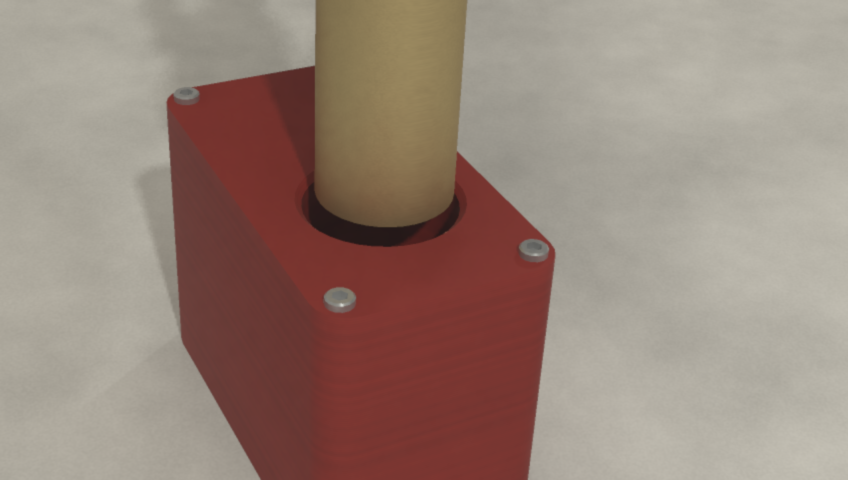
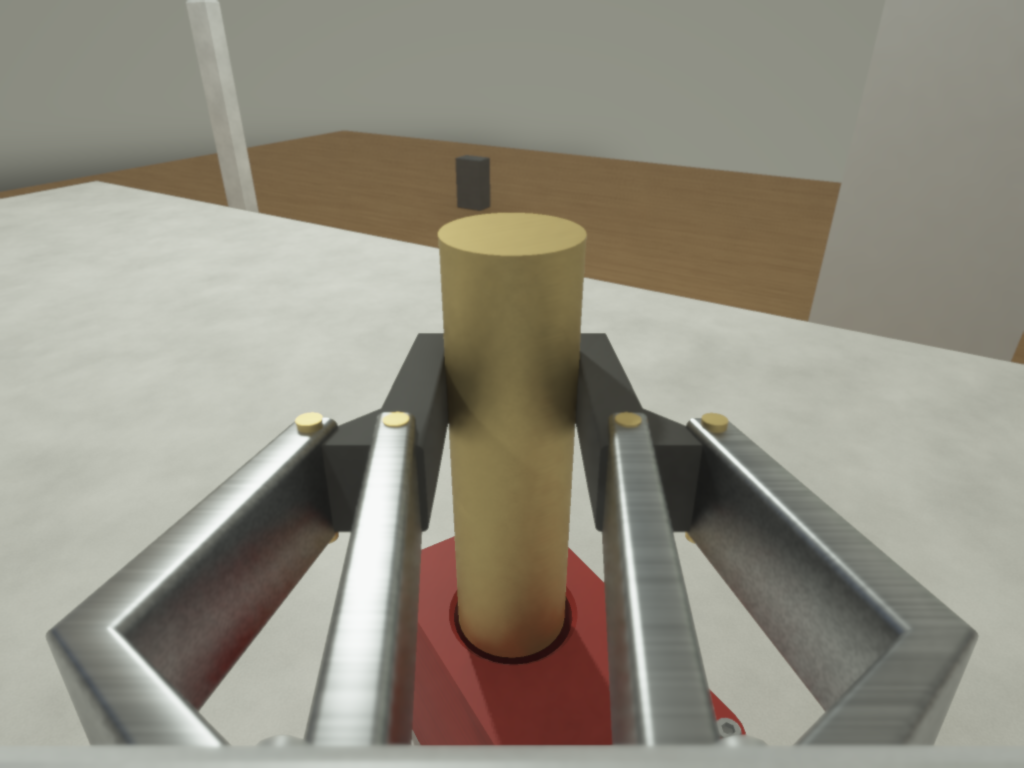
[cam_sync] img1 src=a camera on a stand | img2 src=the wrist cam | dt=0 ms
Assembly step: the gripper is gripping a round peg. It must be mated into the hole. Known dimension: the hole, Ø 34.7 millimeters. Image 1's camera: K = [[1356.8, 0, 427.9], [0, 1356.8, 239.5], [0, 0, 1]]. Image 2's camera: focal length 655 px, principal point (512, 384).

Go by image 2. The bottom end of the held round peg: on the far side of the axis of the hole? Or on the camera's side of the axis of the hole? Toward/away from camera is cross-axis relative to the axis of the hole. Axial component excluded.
Camera's side
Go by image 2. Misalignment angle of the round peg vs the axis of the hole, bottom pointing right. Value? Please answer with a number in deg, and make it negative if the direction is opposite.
0
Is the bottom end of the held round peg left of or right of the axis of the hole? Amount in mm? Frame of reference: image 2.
0.5 mm left
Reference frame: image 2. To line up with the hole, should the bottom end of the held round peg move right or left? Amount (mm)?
0.5 mm right
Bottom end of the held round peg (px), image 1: (384, 189)
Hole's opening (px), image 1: (381, 198)
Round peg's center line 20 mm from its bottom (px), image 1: (387, 108)
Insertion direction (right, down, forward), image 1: [-0.05, 0.83, 0.55]
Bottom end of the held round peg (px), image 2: (511, 612)
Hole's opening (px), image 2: (513, 610)
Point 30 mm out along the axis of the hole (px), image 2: (513, 531)
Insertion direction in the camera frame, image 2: [0.00, 0.87, 0.49]
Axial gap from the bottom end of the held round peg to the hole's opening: 1.3 mm
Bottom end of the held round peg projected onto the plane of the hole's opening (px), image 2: (511, 615)
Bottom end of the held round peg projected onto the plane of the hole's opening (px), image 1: (384, 194)
